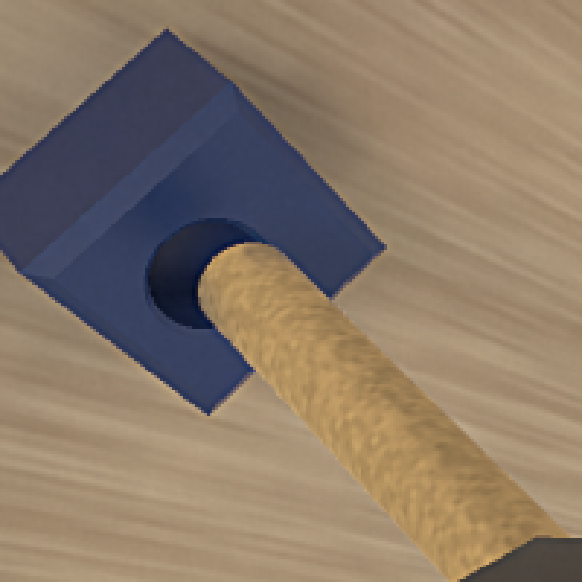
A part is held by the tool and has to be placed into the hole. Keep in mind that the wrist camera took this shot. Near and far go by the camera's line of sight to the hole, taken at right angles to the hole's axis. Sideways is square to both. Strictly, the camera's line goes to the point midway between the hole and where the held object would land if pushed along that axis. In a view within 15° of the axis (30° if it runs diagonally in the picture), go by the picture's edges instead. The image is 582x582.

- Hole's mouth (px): (212, 279)
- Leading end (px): (247, 287)
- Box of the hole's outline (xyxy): [152, 225, 269, 331]
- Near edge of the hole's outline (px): (173, 240)
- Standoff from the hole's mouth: 11 mm
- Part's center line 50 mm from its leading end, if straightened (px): (490, 526)
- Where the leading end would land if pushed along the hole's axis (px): (204, 244)
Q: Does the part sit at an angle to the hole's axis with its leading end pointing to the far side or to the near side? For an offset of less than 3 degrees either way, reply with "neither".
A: neither
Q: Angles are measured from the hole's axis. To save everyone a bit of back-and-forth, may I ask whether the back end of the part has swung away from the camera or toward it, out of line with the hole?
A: Away
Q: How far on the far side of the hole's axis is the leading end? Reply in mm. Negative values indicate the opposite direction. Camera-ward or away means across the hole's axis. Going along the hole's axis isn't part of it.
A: -4
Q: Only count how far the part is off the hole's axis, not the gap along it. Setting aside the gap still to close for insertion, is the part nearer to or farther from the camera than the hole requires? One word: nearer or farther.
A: nearer
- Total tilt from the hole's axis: 2.3 degrees
